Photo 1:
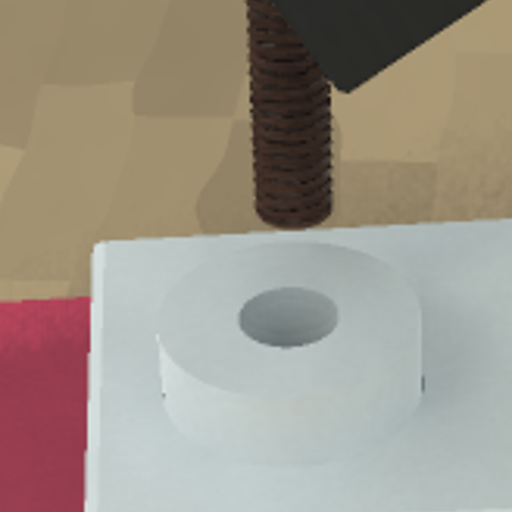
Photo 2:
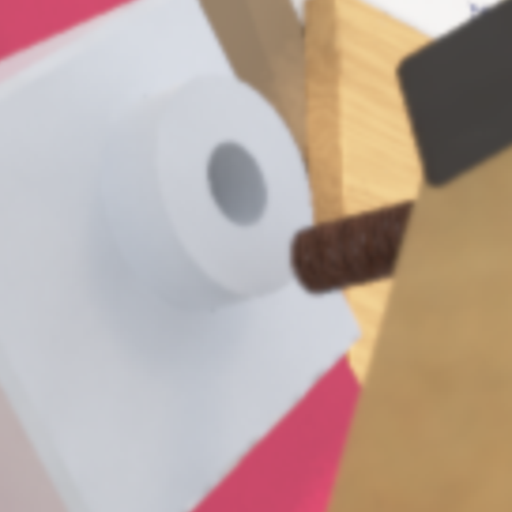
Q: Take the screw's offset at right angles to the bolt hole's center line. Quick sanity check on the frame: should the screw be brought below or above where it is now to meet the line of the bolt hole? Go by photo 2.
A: Above
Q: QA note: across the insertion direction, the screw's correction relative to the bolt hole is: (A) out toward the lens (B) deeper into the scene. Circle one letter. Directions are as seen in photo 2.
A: A
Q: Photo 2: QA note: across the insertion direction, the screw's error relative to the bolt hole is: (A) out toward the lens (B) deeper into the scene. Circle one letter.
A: B
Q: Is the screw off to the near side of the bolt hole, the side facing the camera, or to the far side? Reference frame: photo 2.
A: far
